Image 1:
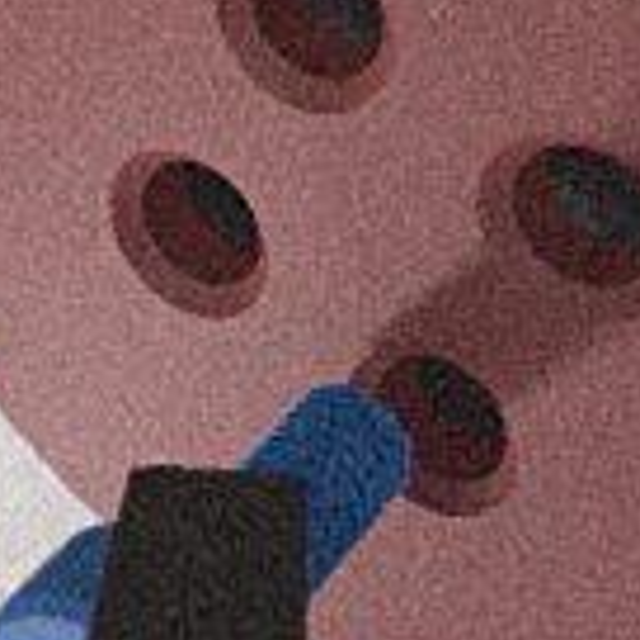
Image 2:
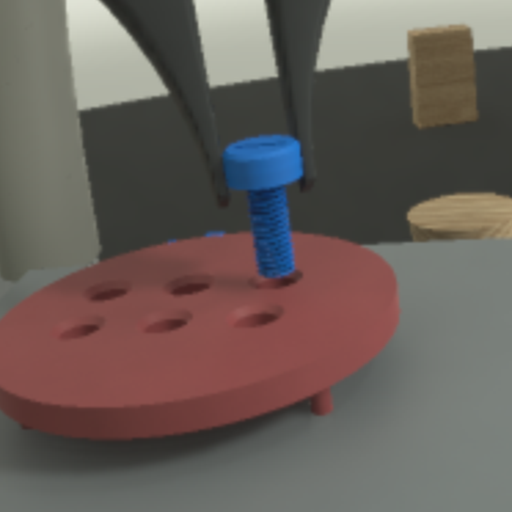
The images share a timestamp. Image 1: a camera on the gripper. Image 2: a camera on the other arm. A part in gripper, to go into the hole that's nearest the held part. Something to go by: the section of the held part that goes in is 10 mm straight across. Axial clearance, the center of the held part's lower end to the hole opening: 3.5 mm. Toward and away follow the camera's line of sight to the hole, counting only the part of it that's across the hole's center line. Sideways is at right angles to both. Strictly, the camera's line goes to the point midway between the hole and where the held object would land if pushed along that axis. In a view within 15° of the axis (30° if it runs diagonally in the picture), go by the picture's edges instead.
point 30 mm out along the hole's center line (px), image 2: (260, 166)
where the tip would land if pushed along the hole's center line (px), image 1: (379, 412)
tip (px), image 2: (276, 270)
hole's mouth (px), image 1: (429, 432)
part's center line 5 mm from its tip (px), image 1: (321, 477)
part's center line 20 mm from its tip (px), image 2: (266, 195)
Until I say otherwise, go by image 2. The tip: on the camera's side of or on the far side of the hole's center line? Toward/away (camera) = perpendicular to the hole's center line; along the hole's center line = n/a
camera's side
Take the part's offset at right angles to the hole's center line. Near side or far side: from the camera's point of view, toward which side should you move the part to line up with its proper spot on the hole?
Far side
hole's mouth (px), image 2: (275, 278)
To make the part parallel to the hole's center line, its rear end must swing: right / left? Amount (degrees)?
0 deg
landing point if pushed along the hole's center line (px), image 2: (278, 284)
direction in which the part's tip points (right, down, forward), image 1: [0.52, -0.40, 0.75]
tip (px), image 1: (356, 438)
